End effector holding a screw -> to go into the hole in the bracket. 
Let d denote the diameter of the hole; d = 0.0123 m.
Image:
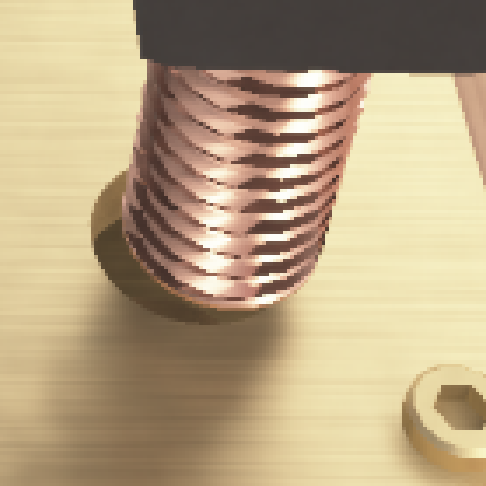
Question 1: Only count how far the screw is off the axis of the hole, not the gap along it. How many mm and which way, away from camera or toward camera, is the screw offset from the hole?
2 mm toward the camera.

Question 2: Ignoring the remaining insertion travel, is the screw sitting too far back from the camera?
No.

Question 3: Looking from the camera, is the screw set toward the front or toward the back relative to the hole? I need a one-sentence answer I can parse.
It is set toward the front.

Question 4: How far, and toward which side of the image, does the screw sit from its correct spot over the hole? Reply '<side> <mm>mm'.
right 1mm

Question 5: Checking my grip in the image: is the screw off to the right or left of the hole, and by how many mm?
Right, 1 mm
